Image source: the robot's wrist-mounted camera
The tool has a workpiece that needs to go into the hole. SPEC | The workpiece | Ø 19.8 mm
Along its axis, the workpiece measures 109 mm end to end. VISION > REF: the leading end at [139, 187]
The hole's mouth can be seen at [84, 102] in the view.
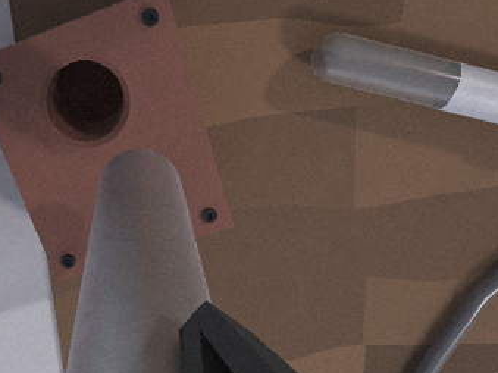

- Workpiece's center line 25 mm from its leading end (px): [140, 220]
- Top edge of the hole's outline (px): [84, 60]
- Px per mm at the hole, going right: 3.9
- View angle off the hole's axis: 9°
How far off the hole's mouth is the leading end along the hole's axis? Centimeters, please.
Can't tell exactly from nearly end-on: roughly 0.6 to 2.5 cm. A side view would help.
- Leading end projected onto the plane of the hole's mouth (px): [138, 166]
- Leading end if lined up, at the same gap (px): [78, 116]
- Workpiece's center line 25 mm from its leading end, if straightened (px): [140, 220]
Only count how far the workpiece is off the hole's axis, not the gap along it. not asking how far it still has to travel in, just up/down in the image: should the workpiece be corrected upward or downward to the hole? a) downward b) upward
b
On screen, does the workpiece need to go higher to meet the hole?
Yes
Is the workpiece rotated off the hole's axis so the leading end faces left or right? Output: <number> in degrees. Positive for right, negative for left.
0
